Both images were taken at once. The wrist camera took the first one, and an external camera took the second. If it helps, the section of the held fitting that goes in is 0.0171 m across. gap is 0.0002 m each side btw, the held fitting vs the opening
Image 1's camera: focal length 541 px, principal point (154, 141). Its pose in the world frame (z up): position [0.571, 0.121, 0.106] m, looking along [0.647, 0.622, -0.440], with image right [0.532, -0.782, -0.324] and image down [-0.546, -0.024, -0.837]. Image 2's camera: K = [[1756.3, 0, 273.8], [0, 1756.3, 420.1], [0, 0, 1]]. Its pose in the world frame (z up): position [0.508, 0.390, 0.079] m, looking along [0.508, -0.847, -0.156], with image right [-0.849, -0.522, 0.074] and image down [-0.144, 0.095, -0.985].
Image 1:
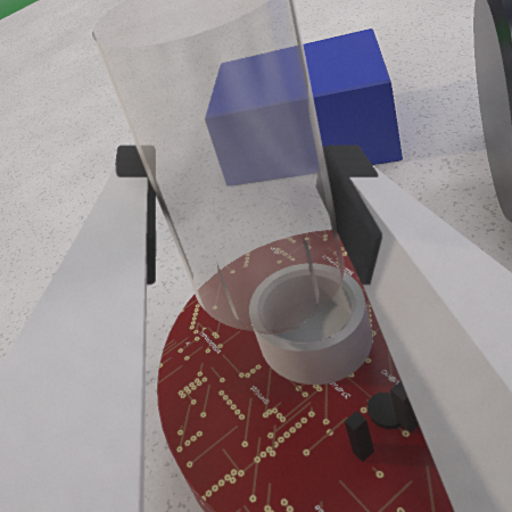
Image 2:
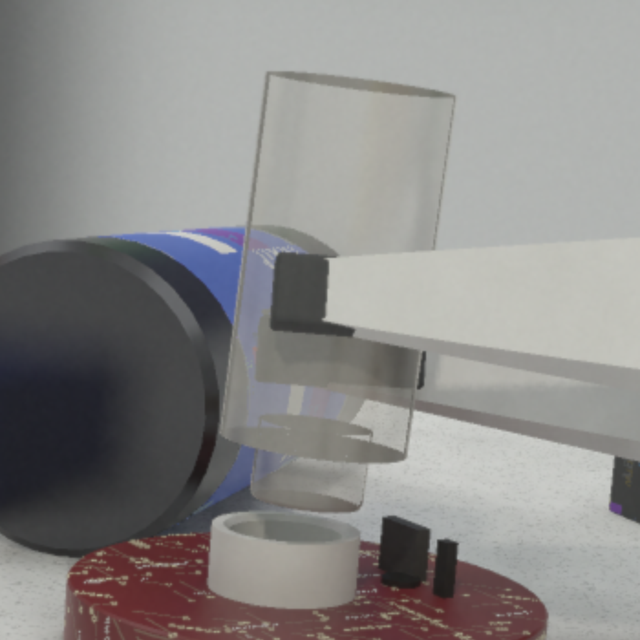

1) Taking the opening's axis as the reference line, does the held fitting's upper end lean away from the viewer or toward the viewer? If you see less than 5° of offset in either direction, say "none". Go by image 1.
none
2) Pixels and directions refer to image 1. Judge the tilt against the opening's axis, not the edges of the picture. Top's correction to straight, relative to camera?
3° away from the camera.
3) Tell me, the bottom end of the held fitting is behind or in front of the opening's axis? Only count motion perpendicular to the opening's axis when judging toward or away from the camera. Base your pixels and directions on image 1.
in front
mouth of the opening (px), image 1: (304, 303)
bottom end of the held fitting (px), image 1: (274, 299)
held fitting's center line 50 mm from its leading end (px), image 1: (208, 73)
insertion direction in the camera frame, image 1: [0.32, 0.84, 0.44]
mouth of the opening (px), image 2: (286, 527)
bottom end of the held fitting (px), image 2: (305, 501)
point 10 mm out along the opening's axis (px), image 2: (291, 463)
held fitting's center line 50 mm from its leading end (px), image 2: (350, 165)
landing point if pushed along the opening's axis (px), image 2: (303, 536)
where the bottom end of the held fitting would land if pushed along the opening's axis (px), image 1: (280, 318)
